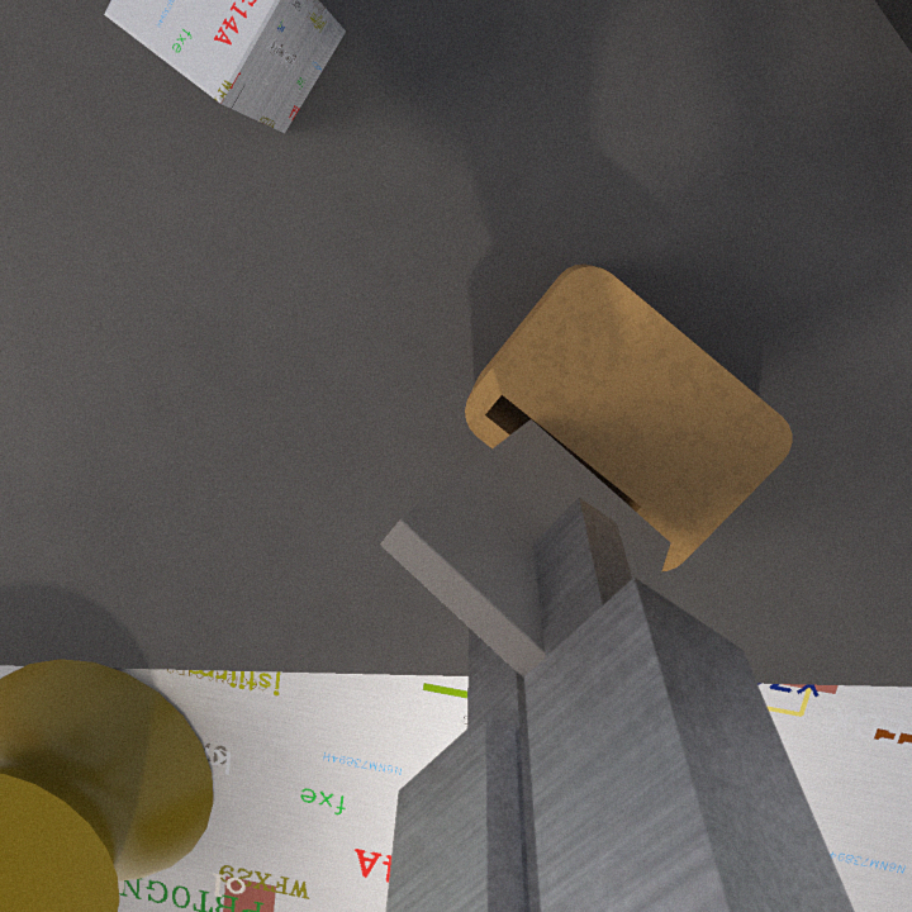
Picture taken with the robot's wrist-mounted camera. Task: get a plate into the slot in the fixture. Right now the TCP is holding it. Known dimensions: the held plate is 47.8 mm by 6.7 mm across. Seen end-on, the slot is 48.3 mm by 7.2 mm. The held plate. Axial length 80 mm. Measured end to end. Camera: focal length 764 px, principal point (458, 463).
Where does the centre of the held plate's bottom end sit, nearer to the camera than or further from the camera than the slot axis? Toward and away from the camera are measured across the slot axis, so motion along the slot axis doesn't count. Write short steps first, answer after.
Tip at (591, 488), slot at (563, 461)
Gap along the axis ≈ 5.5 mm
Pushed straight in, it lands at (590, 482)
Its miss has a component of 25.6 px further from the camera
Scale that way ≈ 3.59 px/mm
Offset = 25.6 / 3.59 = 7.1 mm
Answer: Further

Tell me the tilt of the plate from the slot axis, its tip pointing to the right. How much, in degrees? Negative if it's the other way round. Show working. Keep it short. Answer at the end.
Tip at (591, 488)
50 mm back along its center line: (541, 560)
If it were straight, that would be at (609, 564)
The difference has a component of 66.3 px to the left
At about 5.02 px/mm, that's 66.3 / 5.02 = 13.2 mm
Its back end leans asin(13.2 / 50) = 15° that way, so its tip points to the right
Answer: 15

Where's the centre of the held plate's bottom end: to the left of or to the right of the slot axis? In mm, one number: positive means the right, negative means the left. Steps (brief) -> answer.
Tip at (591, 488), slot at (563, 461)
Gap along the axis ≈ 5.5 mm
Pushed straight in, it lands at (590, 482)
Its miss has a component of 22.8 px to the right
Scale that way ≈ 3.78 px/mm
Offset = 22.8 / 3.78 = 6.0 mm
Answer: 6.0

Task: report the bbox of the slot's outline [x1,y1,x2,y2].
[484, 394, 641, 526]

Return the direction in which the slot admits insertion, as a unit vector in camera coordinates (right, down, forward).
[0.10, -0.27, 0.96]

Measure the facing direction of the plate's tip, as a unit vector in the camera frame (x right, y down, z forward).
[0.36, -0.26, 0.89]
